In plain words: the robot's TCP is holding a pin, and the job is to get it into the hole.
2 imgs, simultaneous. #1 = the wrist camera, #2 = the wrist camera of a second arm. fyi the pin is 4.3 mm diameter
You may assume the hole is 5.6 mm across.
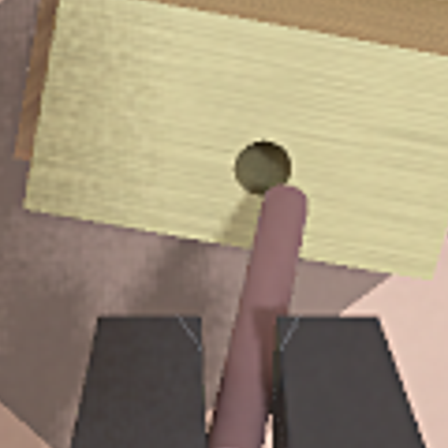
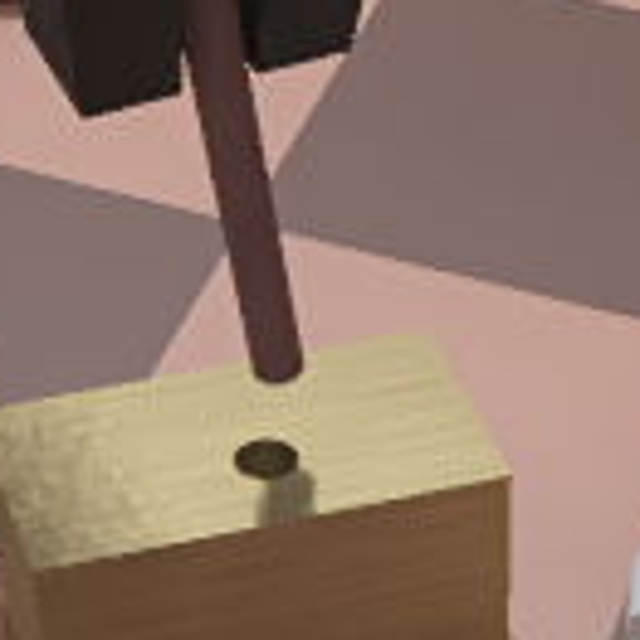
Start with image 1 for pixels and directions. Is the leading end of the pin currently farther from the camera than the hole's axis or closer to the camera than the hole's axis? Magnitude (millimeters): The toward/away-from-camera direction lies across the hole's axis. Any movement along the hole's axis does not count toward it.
Farther, 0.4 mm
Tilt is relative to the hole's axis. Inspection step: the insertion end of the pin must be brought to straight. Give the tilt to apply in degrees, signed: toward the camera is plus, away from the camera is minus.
-3°
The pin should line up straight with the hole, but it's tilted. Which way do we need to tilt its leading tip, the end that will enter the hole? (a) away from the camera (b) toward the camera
a
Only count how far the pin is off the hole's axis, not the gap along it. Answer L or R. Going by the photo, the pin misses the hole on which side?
R
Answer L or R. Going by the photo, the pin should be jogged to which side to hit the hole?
L
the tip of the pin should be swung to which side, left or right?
left
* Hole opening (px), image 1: (263, 168)
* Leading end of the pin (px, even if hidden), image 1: (285, 202)
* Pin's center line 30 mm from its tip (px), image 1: (250, 372)
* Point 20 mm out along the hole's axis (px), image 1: (275, 250)
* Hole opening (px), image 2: (266, 459)
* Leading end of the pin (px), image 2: (279, 371)
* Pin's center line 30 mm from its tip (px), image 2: (219, 74)
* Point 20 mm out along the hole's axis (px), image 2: (253, 256)
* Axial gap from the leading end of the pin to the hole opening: 8.5 mm
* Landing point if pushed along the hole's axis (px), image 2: (284, 454)
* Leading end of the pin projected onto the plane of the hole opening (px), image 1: (279, 169)
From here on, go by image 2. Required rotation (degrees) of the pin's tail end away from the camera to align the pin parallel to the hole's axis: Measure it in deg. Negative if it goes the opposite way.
9
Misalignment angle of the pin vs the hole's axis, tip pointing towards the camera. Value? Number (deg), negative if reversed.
-9
